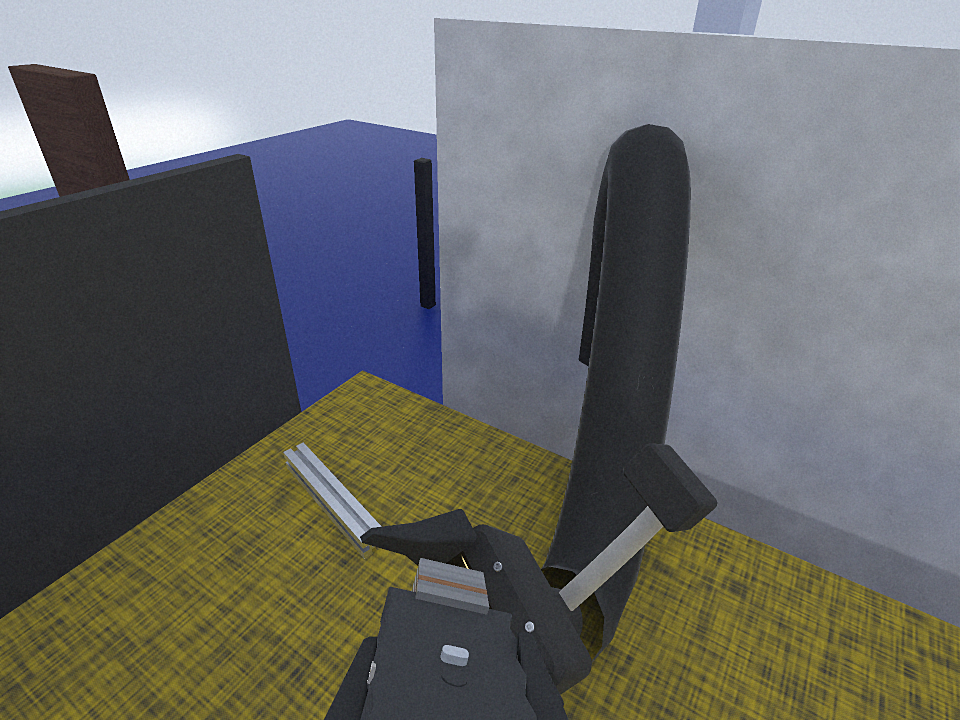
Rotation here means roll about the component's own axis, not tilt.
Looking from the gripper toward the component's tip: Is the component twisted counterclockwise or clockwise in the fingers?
clockwise
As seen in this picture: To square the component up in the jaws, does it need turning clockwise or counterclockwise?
counterclockwise
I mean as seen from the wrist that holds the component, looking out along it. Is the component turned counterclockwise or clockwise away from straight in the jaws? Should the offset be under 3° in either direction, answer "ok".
clockwise
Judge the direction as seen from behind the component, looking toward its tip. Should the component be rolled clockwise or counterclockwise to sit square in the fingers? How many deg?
counterclockwise, 16°
